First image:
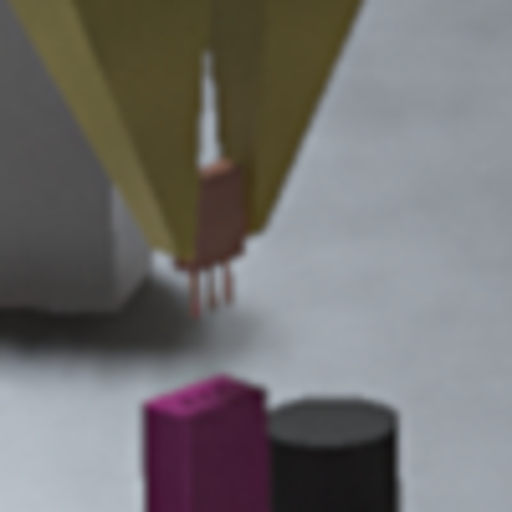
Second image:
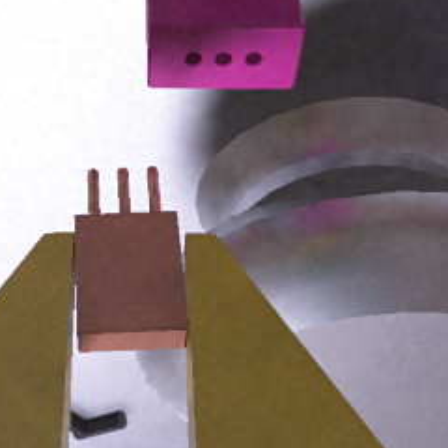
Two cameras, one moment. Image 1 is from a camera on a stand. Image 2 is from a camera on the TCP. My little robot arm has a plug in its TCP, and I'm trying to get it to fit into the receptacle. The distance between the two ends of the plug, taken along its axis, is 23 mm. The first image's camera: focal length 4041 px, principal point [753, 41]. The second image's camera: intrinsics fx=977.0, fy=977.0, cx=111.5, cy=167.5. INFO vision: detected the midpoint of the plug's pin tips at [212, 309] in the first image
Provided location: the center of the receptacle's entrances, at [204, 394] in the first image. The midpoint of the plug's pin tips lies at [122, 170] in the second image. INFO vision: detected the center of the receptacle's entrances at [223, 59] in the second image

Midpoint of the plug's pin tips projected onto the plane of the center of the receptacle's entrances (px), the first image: [213, 360]
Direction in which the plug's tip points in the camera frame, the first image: [0.01, 0.96, 0.29]
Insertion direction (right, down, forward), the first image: [-0.01, 0.97, 0.26]
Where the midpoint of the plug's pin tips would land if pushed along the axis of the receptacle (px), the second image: [122, 116]
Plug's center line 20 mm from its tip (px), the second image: [131, 319]

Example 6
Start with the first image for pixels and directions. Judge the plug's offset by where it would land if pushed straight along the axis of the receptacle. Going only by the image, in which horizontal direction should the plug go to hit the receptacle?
Leftward

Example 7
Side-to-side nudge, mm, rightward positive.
-1.6 mm
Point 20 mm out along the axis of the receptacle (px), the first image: [201, 269]
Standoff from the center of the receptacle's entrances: 8.5 mm
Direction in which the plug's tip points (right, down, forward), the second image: [-0.04, -0.78, 0.62]
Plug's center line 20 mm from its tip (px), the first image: [205, 187]

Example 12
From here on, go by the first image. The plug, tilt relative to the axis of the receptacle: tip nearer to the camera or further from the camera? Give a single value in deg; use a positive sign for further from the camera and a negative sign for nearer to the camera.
2

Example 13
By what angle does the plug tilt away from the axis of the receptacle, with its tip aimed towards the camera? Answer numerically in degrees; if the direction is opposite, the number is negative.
-2
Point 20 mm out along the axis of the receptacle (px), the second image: [236, 198]

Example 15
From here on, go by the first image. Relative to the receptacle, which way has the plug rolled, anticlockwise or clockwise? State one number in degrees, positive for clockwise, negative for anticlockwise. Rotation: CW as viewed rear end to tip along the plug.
0

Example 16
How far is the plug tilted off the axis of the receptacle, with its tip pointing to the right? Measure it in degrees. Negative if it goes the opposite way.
2

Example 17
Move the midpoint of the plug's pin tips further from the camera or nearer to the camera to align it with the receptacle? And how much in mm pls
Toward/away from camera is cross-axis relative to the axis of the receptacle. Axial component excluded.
Nearer, 15.3 mm

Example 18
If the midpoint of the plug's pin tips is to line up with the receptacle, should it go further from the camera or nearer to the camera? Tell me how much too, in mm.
Nearer, 15.3 mm
